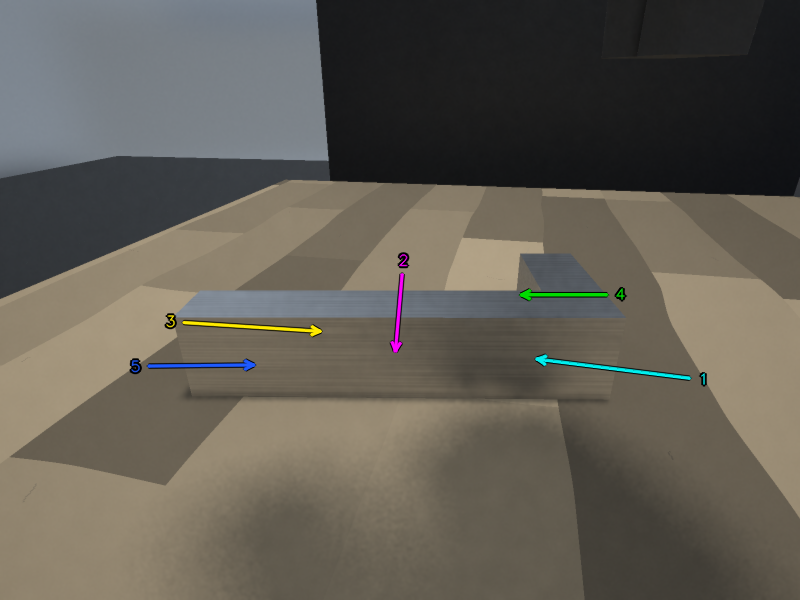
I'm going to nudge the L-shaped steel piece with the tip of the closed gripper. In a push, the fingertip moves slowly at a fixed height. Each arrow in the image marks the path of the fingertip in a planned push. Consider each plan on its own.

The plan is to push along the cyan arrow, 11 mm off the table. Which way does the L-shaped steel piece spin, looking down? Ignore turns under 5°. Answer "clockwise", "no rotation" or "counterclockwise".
no rotation

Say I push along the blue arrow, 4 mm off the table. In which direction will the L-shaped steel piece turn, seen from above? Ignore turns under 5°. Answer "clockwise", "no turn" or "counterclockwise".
no turn

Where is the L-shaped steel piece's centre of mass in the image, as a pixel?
[434, 334]
